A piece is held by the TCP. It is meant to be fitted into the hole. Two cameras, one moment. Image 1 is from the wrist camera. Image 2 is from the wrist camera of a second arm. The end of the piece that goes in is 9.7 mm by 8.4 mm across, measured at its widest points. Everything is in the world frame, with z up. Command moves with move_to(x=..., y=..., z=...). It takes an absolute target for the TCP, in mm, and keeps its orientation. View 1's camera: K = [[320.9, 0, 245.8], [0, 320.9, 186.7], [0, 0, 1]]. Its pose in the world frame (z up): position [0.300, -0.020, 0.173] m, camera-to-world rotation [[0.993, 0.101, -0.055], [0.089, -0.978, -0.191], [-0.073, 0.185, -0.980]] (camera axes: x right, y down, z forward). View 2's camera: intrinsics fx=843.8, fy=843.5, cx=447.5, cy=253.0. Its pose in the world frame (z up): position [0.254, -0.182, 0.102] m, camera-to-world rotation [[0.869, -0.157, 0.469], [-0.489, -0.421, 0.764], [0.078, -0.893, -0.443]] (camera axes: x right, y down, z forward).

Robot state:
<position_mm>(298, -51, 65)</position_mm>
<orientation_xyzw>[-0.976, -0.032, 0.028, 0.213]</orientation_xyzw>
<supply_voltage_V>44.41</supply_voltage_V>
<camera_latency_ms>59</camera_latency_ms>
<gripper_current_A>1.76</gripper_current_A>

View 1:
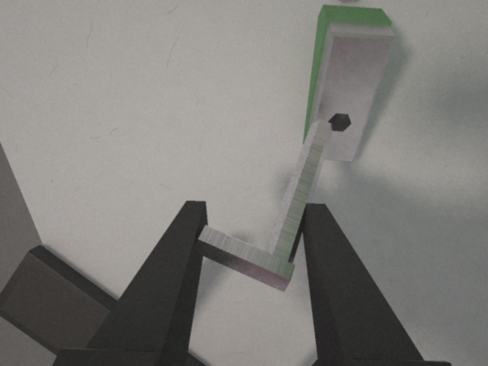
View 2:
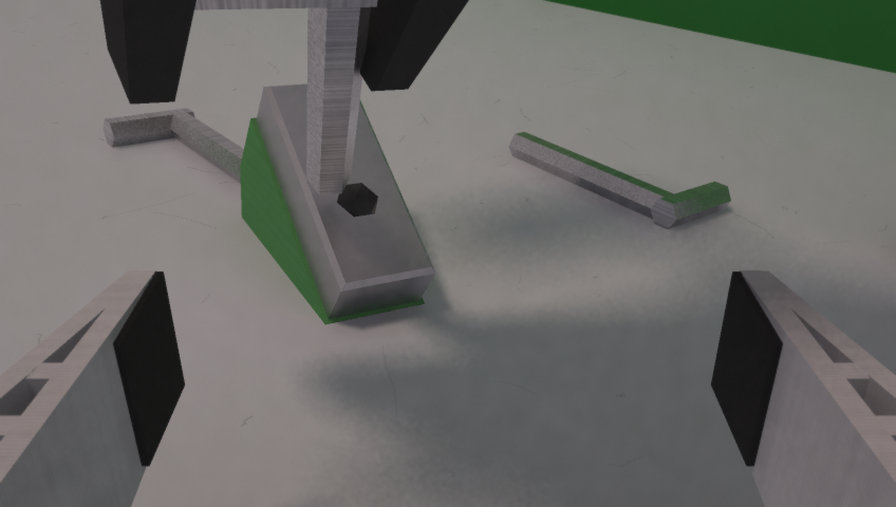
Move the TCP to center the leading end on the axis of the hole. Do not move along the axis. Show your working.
Now at (298, -51, 65)
Move by (9, -1, -1)
x: 298 + 9 = 307
y: -51 - 1 = -52
z: 65 - 1 = 64
Answer: move_to(x=307, y=-52, z=64)
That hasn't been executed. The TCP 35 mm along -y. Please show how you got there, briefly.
Now at (298, -51, 65)
Move by (0, -35, 0)
x: 298 + 0 = 298
y: -51 - 35 = -86
z: 65 + 0 = 65
Answer: move_to(x=298, y=-86, z=65)
